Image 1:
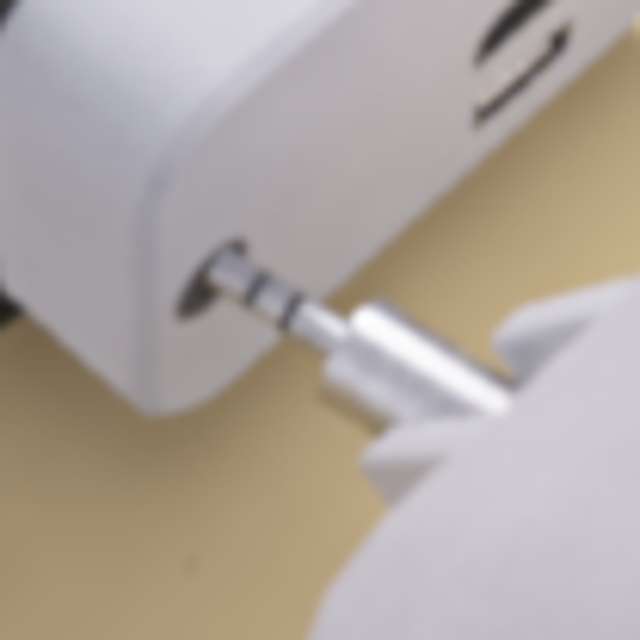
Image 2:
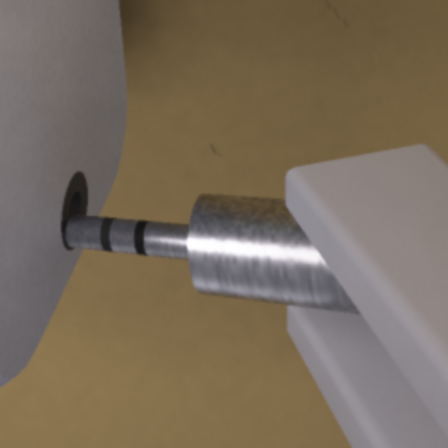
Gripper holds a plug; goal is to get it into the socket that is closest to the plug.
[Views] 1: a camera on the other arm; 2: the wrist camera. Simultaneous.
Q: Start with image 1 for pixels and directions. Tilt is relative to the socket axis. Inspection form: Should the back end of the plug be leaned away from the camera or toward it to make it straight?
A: The back end should be leaned 3° toward the camera.

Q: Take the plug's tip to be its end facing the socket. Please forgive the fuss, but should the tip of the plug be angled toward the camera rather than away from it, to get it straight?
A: No

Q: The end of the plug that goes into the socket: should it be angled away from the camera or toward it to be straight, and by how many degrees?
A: Away from the camera, 3°

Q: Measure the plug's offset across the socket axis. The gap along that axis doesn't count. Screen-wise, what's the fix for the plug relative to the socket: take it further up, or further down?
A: Take it further down on the screen.

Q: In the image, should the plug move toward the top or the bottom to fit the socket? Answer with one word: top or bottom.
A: bottom

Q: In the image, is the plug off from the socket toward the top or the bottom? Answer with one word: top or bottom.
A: top

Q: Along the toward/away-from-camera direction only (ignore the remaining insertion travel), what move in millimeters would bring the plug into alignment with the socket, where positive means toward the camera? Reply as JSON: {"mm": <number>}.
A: {"mm": -2.9}

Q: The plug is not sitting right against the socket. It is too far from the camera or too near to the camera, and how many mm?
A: Too near to the camera, by 2.9 mm.

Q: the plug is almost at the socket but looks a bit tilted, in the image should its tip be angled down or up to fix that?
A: its tip should be angled up.

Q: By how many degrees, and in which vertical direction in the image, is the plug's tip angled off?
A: 8° down
